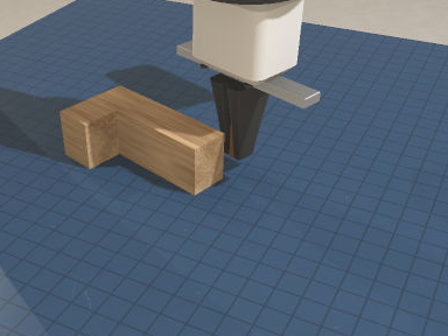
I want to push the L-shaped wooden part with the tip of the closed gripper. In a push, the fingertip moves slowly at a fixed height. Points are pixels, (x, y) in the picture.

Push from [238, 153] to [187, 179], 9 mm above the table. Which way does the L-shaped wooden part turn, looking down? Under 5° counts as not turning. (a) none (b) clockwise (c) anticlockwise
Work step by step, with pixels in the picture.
In the picture, it goes mostly left.
The center of mass is at [141, 136]. Projected to the push's height, it's at [141, 144].
The push's line passes below the center of mass.
Pushing left, below the center of mass, turns it clockwise.
Answer: b
